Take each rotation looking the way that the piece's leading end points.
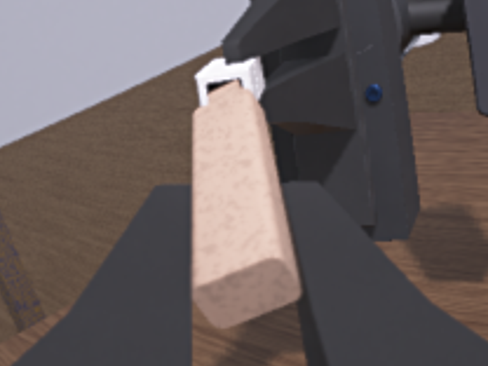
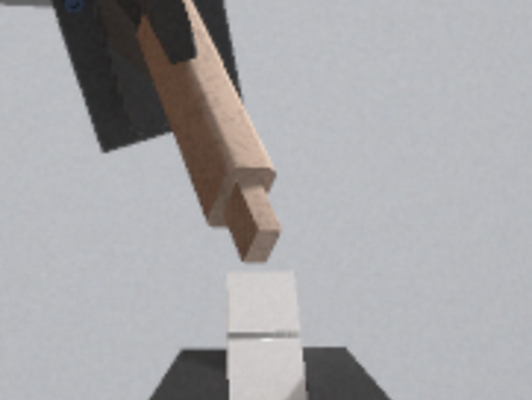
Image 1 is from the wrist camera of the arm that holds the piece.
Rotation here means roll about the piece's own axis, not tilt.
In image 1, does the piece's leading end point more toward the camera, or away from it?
Away

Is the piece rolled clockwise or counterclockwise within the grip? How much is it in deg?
27.6° counterclockwise
